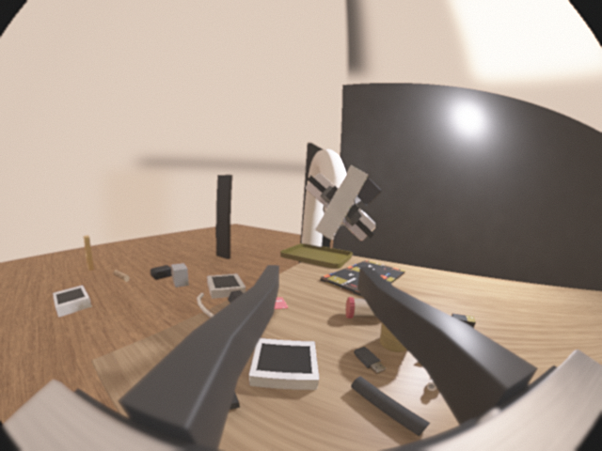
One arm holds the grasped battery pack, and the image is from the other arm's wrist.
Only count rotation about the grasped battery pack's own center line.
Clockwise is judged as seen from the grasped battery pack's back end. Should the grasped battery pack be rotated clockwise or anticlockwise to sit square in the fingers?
Anticlockwise
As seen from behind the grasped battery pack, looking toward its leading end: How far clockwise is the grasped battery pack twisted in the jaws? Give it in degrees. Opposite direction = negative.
+13
